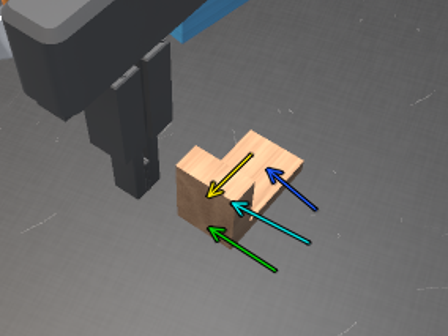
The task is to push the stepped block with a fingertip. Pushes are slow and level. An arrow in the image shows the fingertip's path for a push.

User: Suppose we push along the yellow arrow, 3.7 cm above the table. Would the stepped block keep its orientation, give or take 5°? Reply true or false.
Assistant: true
